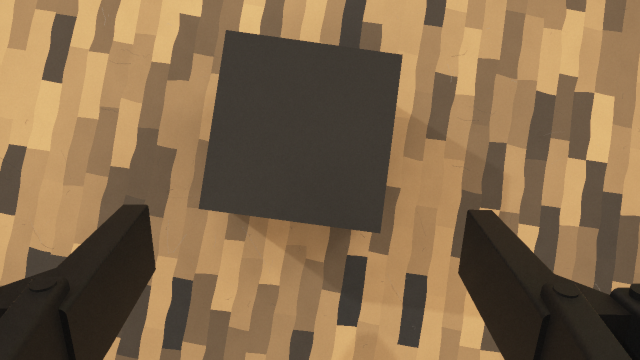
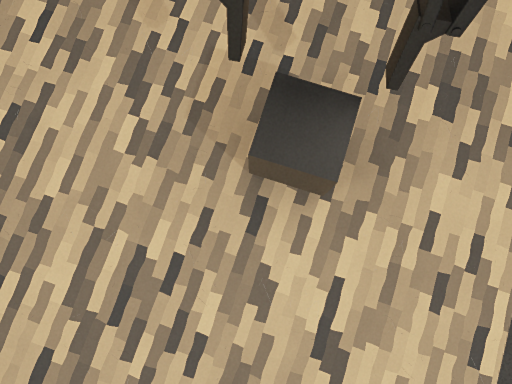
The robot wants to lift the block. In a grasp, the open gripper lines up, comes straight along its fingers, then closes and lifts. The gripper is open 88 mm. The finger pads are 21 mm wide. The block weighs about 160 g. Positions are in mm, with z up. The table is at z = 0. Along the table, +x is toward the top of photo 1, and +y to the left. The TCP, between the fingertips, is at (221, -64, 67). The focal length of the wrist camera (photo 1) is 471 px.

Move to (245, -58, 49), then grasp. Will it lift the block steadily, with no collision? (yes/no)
yes

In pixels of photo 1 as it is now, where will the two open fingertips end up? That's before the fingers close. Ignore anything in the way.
(152, 161) and (423, 165)

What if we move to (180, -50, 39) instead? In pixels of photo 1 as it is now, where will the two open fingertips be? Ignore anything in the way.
(136, 357) and (397, 359)

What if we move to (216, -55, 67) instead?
(120, 255) and (432, 259)

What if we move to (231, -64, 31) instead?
(186, 204) and (429, 207)

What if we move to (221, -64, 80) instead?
(135, 241) and (478, 246)

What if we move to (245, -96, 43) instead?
(272, 163) and (531, 167)
